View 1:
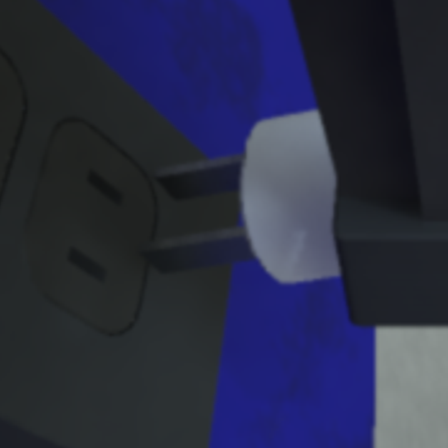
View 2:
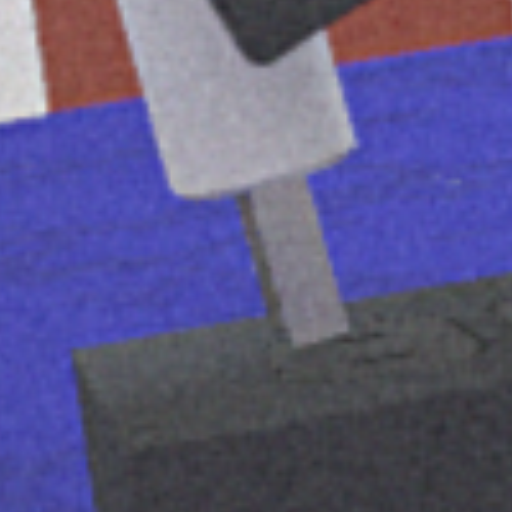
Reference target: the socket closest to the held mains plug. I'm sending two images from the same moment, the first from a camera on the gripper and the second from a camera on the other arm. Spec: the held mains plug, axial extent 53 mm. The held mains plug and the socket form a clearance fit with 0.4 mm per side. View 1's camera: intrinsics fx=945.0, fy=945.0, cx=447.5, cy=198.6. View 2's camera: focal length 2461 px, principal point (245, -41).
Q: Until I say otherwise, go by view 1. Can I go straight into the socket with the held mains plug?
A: No. Tilt the held mains plug's back end 5.6° up in the image and 5.0° closer to the camera, pivoting on its tip. Move the held mains plug 1.8 mm up in the image and 8.1 mm closer to the camera. Then push it straight in.
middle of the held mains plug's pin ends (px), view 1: (156, 221)
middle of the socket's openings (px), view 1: (96, 225)
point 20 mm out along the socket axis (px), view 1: (217, 190)
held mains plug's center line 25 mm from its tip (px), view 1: (315, 194)
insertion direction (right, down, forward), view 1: [-0.92, 0.24, 0.32]
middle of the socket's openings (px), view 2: (371, 348)
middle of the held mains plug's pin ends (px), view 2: (310, 333)
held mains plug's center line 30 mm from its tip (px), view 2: (235, 70)
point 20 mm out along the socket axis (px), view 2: (346, 171)
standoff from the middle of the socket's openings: 3.7 mm
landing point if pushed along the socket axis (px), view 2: (315, 366)
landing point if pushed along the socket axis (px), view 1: (135, 227)

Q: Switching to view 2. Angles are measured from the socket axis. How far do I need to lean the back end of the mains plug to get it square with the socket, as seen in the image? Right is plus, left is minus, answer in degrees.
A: 7.4°

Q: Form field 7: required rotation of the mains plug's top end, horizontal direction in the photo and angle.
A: Right, 7.4°
